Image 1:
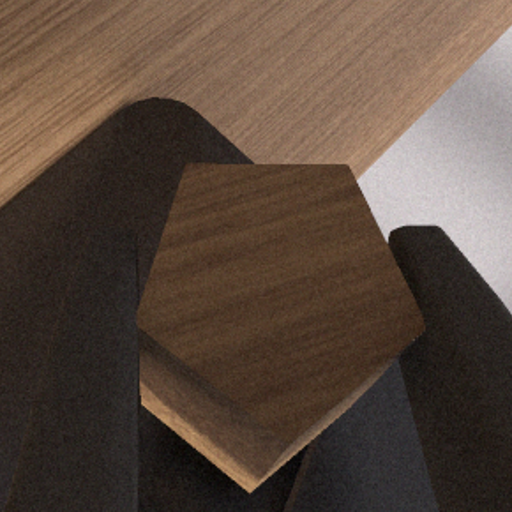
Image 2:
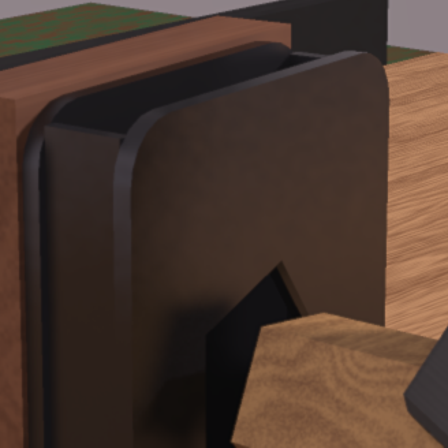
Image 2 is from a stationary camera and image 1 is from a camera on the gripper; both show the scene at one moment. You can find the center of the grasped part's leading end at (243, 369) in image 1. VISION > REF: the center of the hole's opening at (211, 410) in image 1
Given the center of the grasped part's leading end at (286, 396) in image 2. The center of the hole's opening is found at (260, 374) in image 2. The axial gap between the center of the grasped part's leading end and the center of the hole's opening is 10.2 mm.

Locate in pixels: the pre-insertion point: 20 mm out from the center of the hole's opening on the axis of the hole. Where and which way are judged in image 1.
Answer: (217, 387)

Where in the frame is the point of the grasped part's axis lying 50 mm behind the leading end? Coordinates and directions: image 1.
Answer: (274, 280)

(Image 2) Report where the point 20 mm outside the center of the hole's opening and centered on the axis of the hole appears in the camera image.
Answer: (352, 399)

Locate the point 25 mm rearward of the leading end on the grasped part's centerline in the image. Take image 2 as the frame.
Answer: (408, 430)

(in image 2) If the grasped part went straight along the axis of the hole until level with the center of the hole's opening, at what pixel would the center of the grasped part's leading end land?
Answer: (240, 383)

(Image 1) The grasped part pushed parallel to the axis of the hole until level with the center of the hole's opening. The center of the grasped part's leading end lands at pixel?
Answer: (238, 382)

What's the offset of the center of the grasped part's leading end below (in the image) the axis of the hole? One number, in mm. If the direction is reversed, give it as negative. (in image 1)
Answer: -5

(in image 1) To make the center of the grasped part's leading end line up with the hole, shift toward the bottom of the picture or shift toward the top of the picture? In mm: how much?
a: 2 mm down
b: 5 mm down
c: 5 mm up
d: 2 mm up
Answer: b

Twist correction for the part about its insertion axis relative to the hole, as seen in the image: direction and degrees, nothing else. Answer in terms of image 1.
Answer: counterclockwise 26°

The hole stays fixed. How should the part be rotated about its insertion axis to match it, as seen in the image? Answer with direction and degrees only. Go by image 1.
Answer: counterclockwise 26 degrees
